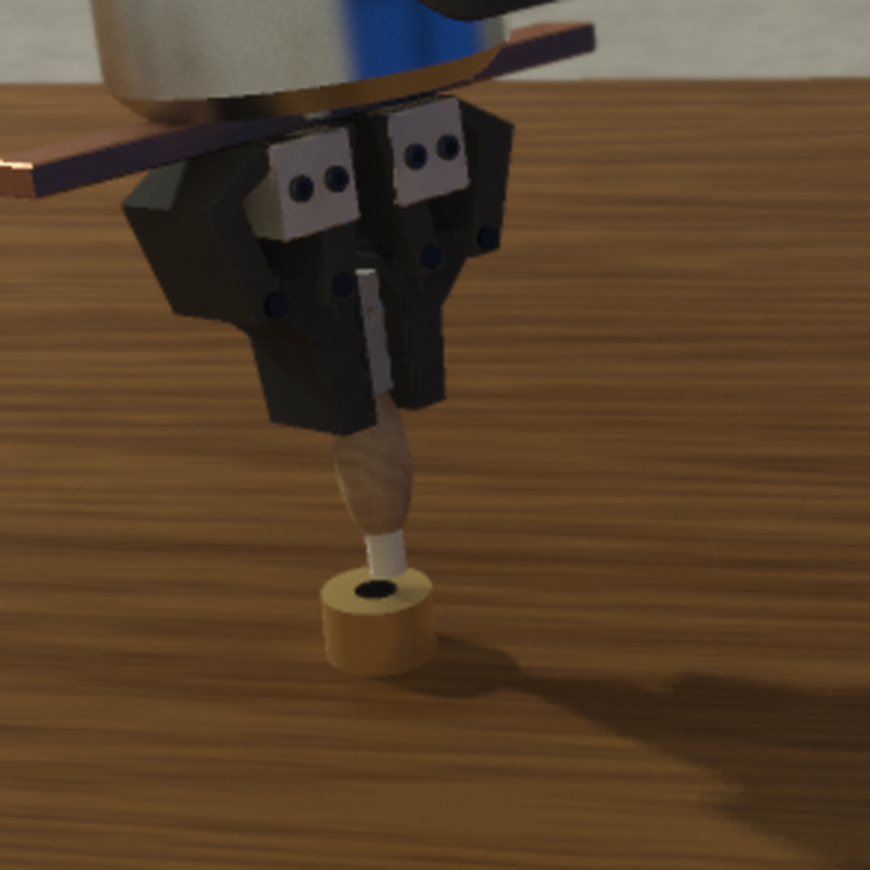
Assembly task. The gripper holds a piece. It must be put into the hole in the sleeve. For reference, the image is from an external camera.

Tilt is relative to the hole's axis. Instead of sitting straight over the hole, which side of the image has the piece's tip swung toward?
Right
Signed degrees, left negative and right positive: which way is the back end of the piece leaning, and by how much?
-3°
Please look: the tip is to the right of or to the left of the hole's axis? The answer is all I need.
right
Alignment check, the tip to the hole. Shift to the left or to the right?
left
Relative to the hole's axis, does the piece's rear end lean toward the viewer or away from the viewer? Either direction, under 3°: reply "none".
away
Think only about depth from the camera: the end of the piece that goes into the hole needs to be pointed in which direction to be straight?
Away from the camera
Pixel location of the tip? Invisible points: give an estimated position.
(389, 572)
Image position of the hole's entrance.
(376, 589)
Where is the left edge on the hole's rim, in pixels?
(355, 591)
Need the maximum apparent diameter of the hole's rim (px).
42 px
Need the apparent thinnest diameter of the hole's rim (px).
18 px
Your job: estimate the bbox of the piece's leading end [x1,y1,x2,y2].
[370, 565, 407, 578]
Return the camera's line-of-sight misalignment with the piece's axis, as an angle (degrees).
71°
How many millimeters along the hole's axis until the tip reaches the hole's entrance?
3.5 mm
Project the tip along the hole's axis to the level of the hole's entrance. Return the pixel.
(390, 588)
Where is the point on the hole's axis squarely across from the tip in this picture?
(374, 573)
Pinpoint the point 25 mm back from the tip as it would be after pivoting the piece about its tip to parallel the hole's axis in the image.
(379, 451)
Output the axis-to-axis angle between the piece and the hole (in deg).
8°
